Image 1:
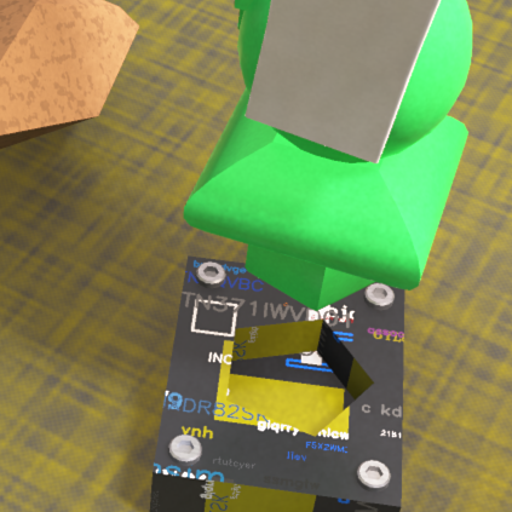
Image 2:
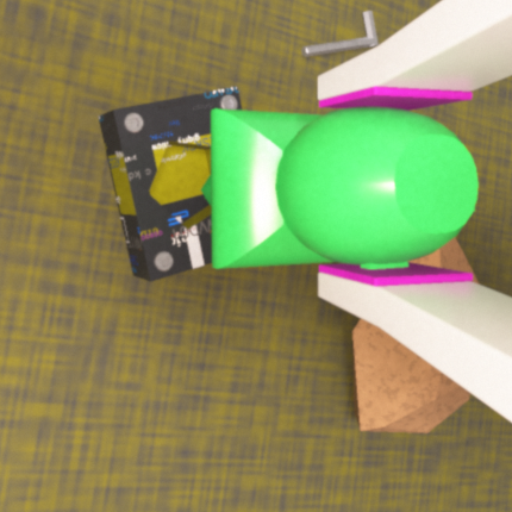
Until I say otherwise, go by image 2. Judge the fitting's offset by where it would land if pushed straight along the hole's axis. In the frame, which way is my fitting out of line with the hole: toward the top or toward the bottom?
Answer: bottom

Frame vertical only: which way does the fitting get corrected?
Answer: Toward the top

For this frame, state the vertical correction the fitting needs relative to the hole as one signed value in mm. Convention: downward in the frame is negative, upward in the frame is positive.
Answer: +3.1 mm

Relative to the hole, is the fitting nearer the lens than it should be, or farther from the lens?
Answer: Farther

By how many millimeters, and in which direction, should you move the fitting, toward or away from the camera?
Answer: 0.7 mm toward the camera

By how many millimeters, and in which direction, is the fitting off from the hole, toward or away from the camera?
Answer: 0.7 mm away from the camera

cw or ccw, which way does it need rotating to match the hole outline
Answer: ccw
